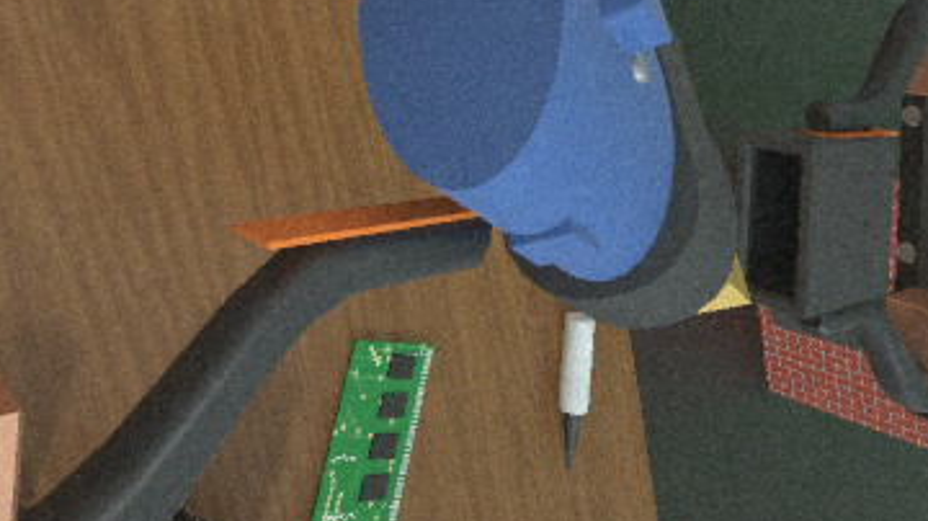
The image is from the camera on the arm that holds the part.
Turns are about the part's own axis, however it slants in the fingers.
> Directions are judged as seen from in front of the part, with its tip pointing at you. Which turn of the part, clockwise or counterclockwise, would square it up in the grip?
counterclockwise
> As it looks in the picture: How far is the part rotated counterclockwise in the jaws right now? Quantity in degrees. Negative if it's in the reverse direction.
25.6
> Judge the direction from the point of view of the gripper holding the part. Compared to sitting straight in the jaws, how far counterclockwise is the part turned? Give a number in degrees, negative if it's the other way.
25.6
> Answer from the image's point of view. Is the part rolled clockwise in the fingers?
no
